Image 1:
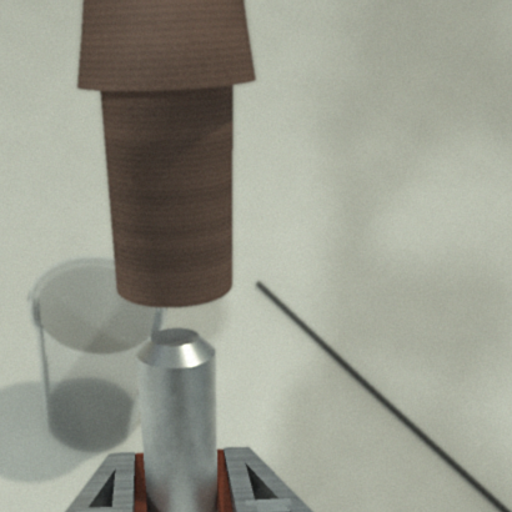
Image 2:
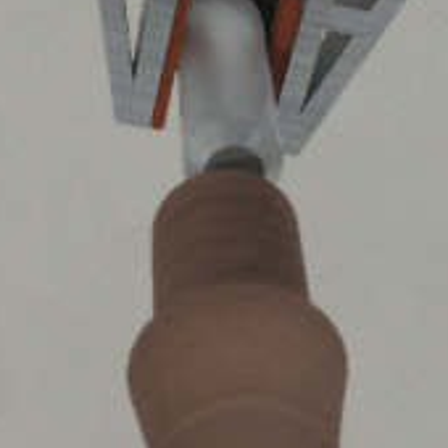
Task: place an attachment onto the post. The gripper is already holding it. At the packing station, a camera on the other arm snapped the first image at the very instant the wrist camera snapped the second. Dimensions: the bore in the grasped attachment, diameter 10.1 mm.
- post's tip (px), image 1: (175, 336)
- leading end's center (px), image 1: (174, 288)
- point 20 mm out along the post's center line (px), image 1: (167, 151)
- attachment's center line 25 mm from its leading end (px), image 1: (164, 42)
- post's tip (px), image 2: (234, 173)
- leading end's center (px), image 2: (225, 234)
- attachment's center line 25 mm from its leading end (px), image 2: (240, 403)
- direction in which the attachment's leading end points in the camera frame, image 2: [-0.05, -0.70, 0.71]
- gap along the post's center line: 5 mm
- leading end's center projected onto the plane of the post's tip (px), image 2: (222, 208)
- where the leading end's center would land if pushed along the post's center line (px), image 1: (176, 325)
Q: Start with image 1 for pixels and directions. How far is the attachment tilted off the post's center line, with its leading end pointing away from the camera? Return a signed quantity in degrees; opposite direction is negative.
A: 0.2
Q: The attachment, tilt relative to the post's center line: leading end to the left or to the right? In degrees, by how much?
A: left, 0.2 deg
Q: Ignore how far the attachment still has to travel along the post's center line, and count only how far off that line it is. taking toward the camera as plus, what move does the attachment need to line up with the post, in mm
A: +4 mm
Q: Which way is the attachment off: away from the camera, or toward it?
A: away
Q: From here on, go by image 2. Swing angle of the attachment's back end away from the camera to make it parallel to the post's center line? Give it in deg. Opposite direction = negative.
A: 0.3
